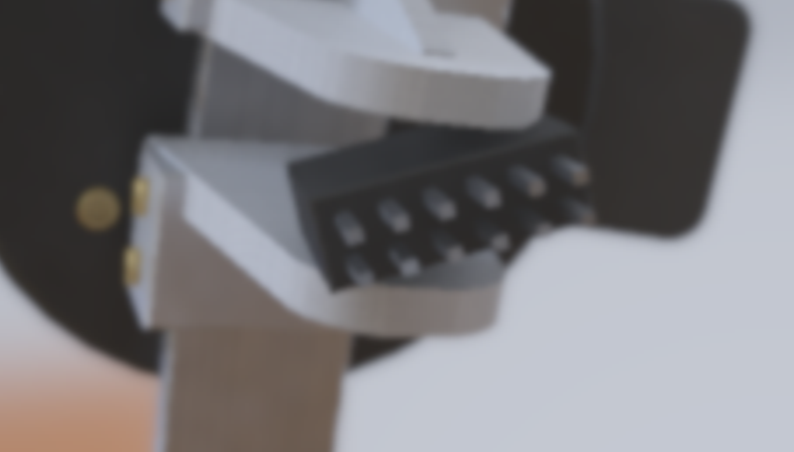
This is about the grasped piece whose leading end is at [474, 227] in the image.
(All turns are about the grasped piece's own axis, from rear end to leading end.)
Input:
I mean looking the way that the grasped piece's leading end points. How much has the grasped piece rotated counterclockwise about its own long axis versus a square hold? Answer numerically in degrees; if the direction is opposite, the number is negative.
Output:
-21
